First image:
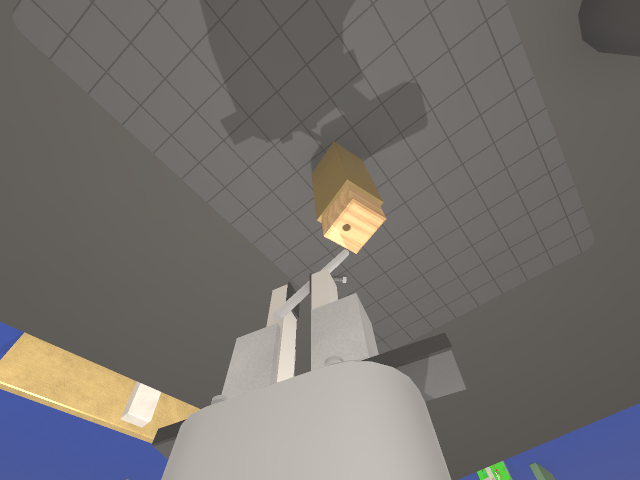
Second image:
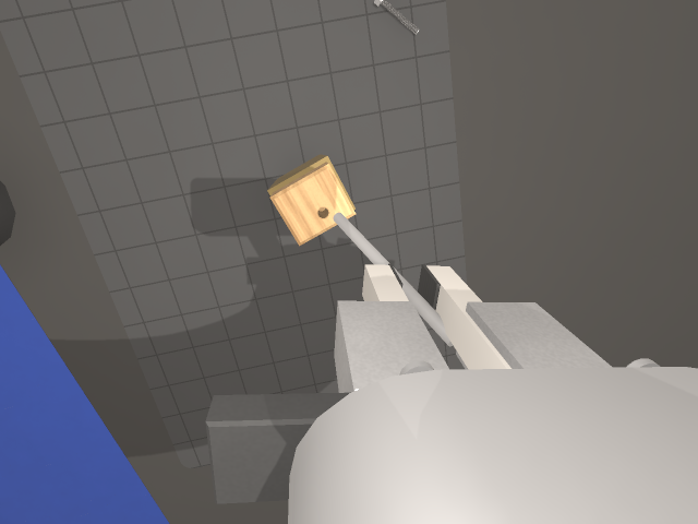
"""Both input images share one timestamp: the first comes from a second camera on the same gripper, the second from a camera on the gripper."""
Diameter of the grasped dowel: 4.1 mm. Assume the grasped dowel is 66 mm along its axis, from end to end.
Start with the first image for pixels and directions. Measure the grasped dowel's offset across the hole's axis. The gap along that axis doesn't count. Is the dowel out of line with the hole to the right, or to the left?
left

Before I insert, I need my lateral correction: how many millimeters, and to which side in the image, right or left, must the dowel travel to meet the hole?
3.9 mm, right

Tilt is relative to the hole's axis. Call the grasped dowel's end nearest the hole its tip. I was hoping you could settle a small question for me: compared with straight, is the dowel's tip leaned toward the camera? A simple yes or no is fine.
No

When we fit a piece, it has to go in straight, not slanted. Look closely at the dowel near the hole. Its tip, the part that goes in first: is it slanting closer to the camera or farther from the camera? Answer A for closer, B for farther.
B

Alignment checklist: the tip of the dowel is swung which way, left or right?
right

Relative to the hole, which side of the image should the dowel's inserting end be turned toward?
Left

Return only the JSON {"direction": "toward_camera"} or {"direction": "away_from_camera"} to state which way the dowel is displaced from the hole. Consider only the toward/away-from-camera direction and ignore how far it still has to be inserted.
{"direction": "away_from_camera"}
